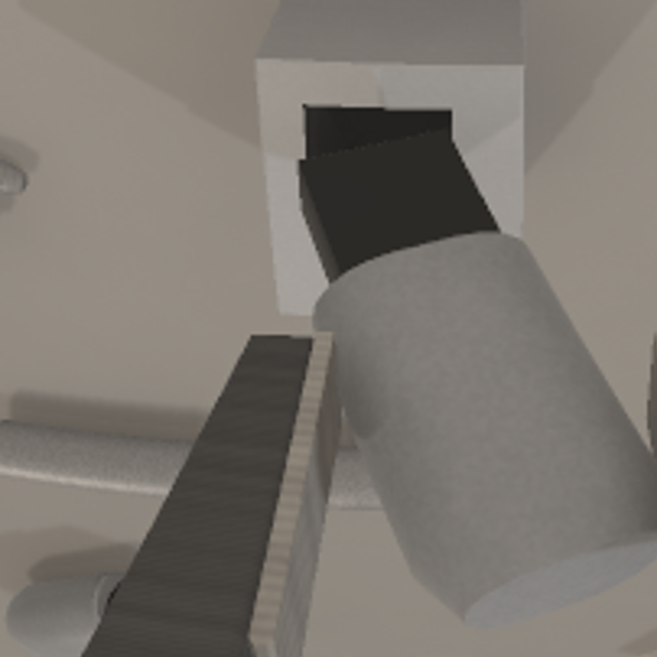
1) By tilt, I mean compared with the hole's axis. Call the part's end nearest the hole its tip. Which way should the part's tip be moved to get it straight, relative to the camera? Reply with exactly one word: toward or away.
away
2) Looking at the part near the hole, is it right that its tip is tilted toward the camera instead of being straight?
Yes
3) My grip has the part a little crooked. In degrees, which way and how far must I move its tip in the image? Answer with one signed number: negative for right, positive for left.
-26°
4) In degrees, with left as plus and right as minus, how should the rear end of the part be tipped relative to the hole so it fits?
+26°
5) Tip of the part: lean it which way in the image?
Right
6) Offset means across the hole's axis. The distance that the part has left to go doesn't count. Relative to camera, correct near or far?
Far
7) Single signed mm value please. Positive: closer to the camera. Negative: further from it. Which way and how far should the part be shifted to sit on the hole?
-1.4
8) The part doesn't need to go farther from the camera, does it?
Yes, it does.
